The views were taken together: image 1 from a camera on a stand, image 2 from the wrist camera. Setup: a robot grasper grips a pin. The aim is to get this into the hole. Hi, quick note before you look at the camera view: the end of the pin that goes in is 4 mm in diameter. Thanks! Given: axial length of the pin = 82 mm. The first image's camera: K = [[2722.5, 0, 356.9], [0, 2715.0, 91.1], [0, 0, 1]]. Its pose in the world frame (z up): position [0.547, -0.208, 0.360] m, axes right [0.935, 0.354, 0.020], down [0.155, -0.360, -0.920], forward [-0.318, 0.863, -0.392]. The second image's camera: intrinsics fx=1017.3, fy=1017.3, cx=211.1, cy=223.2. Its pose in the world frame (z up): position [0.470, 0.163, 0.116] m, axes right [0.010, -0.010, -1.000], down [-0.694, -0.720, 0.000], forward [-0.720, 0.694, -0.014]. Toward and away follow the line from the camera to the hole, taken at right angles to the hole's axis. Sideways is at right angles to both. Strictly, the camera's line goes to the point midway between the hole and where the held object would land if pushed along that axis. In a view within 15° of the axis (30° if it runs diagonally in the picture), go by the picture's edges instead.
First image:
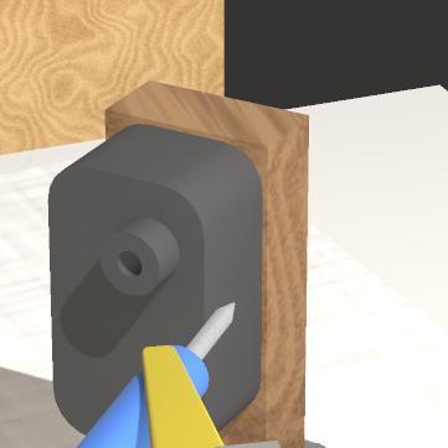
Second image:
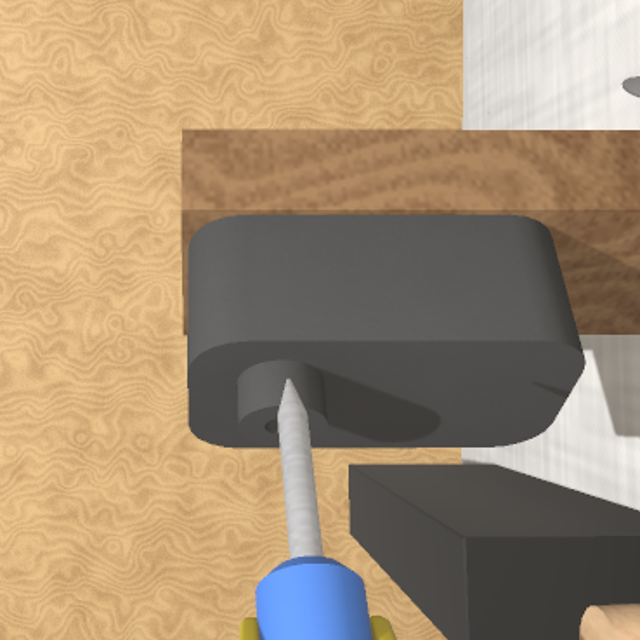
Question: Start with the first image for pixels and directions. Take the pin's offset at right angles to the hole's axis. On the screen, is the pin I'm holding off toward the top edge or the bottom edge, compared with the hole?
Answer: bottom
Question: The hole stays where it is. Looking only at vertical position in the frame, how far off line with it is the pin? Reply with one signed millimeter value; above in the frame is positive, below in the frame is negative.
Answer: -19.8 mm
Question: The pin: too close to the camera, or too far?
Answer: Too close
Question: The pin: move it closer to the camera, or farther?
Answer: Farther
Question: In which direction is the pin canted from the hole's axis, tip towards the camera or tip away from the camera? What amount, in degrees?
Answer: away, 5 degrees
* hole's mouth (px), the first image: [129, 264]
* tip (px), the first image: [233, 303]
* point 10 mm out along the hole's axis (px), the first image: [104, 283]
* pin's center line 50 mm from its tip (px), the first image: [139, 423]
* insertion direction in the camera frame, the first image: [0.45, -0.34, 0.83]
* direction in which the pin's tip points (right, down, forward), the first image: [0.31, -0.38, 0.87]
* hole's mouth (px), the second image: [282, 426]
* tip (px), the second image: [288, 379]
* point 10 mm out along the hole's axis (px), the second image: [286, 483]
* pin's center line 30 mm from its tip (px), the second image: [309, 586]
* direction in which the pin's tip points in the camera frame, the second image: [-0.03, -0.69, 0.72]
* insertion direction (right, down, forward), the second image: [-0.01, -0.79, 0.62]
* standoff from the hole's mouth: 7.8 mm
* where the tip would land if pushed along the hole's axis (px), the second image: [285, 331]
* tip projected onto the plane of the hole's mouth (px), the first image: [252, 288]
